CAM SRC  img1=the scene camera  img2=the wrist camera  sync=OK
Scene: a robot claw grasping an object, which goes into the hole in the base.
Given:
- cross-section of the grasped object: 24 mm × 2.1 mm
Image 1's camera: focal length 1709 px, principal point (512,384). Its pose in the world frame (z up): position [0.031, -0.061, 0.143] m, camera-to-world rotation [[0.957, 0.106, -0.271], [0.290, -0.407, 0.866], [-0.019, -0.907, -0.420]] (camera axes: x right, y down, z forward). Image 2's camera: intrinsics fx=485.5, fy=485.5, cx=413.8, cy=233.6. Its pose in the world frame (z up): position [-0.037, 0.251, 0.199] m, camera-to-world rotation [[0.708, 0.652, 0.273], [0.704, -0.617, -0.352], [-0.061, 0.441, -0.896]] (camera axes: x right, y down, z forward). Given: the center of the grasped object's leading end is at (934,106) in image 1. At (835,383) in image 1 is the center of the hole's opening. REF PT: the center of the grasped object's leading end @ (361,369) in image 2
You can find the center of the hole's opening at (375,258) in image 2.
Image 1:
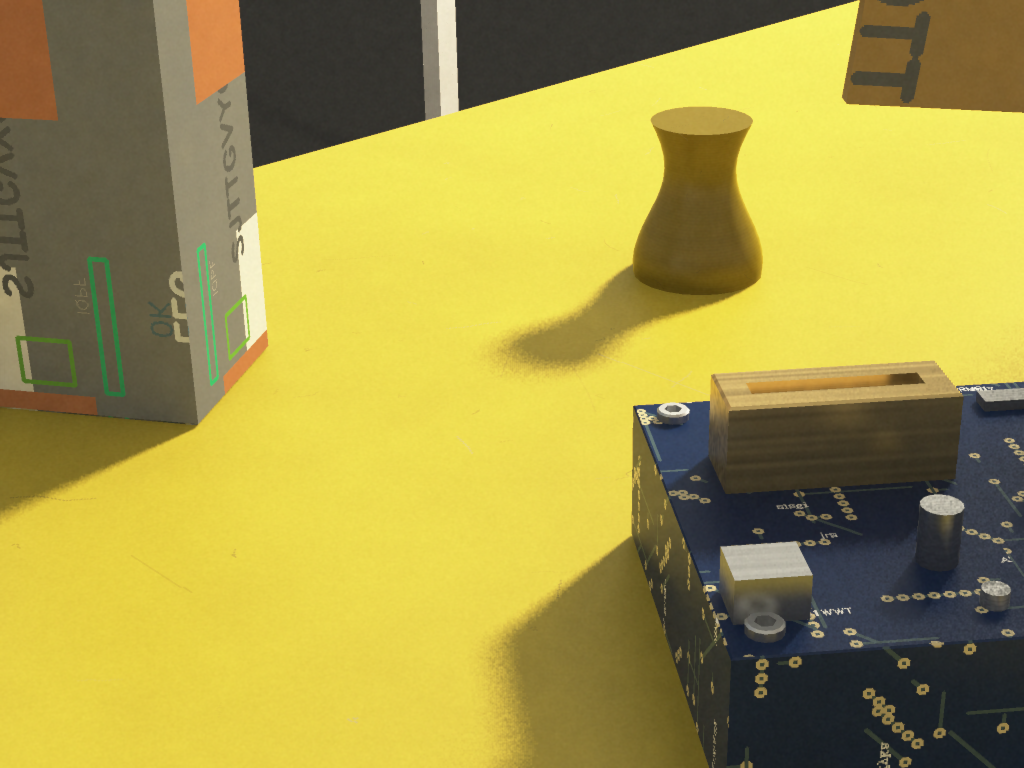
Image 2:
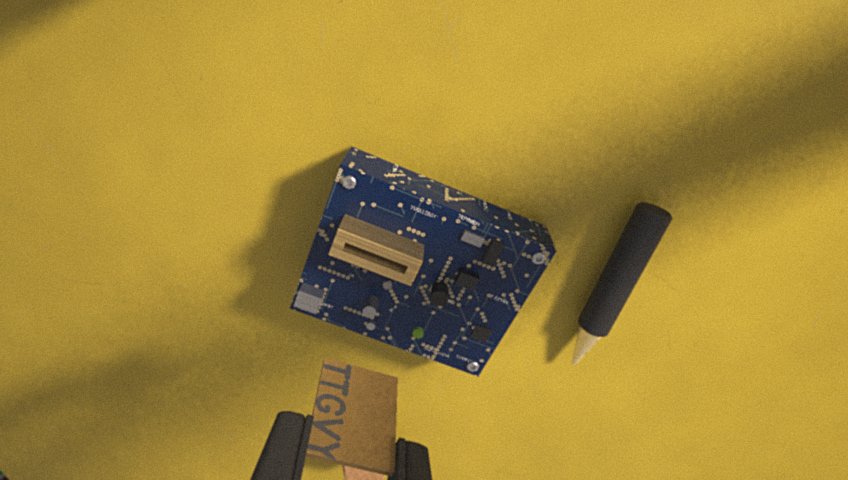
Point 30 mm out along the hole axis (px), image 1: (848,186)
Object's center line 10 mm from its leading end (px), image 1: (950,30)
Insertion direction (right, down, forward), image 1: [0.02, 0.91, 0.42]
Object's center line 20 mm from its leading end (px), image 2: (354,424)
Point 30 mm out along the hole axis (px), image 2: (363,303)
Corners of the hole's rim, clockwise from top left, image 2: (345,242), (408,266), (404,274), (342,250)
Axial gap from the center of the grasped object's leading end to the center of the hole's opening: 44.8 mm
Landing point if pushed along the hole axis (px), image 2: (379,291)
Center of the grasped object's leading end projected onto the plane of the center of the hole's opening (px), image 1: (906,420)
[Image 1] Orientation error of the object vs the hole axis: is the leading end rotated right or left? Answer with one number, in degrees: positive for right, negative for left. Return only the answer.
-7
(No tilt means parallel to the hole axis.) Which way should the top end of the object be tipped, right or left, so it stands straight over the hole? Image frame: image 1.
It should be tipped left.
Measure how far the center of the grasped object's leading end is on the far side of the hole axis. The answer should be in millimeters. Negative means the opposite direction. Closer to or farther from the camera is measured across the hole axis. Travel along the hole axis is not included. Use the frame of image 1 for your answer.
-10.6
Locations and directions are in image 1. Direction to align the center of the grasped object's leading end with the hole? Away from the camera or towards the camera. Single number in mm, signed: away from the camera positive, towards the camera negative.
10.6
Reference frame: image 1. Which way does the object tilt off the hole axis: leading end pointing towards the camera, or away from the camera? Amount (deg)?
2° away
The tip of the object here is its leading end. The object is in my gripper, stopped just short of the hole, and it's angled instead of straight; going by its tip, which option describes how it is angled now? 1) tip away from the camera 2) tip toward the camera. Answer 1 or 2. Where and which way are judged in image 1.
1
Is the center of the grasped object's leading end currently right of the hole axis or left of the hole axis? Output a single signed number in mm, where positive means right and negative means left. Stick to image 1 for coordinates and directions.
10.3
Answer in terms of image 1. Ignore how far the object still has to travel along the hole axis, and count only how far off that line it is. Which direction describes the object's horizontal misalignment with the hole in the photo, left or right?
Right
